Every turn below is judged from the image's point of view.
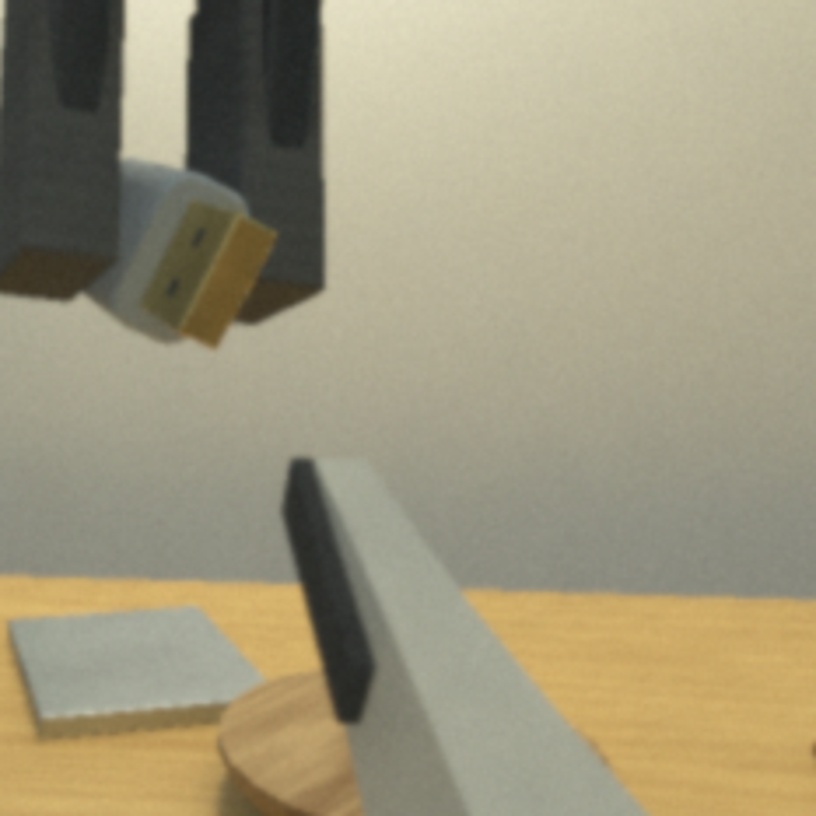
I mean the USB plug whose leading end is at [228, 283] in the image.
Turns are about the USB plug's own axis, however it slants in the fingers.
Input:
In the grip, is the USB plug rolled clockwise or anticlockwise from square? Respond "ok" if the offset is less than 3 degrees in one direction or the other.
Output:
Clockwise

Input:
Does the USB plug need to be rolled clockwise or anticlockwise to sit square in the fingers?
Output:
Anticlockwise
